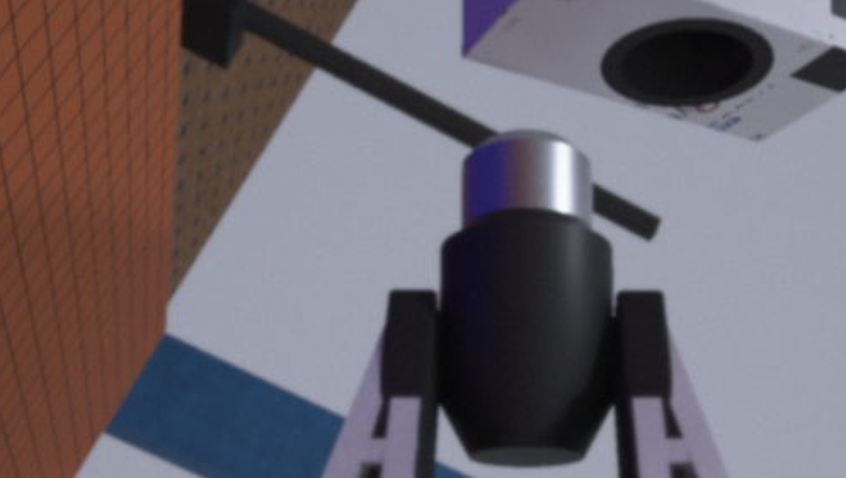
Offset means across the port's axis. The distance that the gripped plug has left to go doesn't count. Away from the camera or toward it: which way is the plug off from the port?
away

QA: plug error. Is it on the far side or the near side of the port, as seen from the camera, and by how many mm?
Far side, 0.9 mm

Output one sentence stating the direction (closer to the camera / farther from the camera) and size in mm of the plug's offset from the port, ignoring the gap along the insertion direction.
The plug is 0.9 mm farther from the camera.

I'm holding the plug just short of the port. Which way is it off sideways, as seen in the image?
Left.

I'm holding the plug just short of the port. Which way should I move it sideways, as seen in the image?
Right.
